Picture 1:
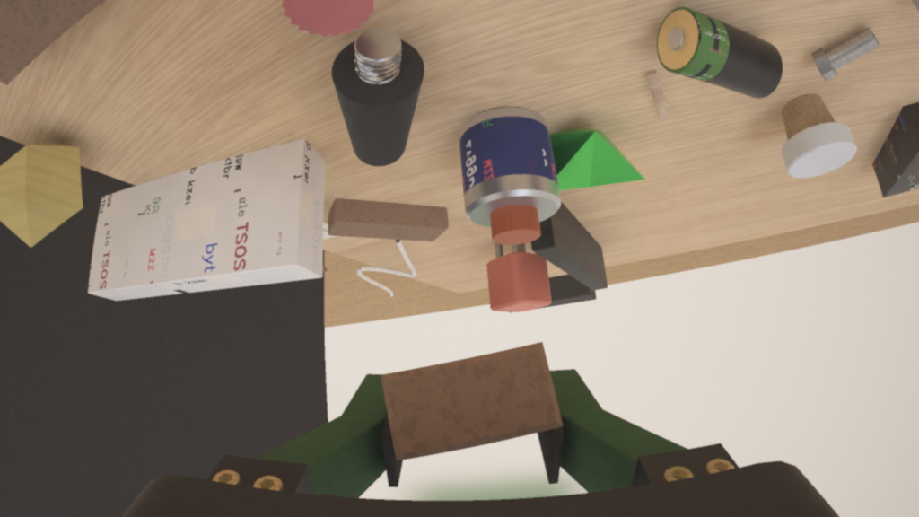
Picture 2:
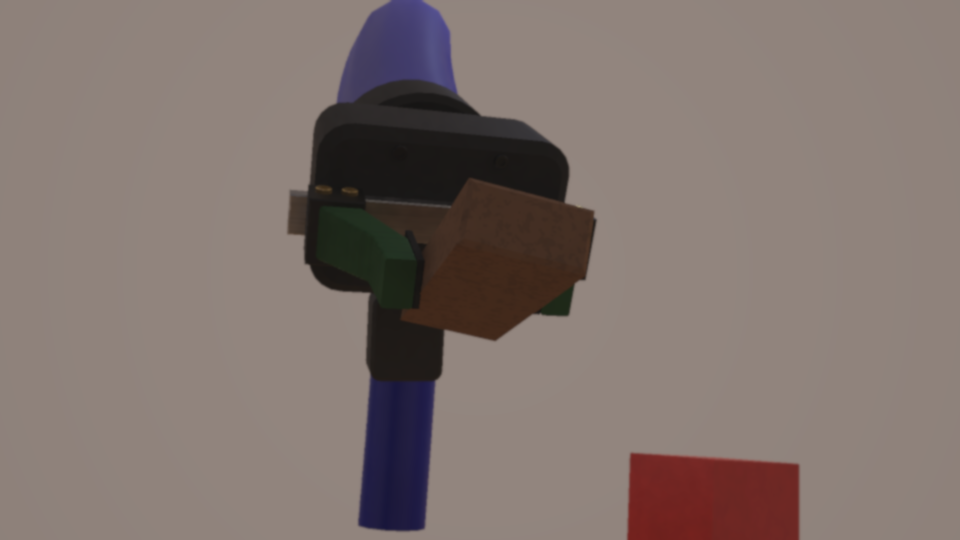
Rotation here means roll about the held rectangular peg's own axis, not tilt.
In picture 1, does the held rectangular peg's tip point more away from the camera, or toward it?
Away
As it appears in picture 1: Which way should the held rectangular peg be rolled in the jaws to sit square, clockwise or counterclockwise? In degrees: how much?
Clockwise, 11 degrees
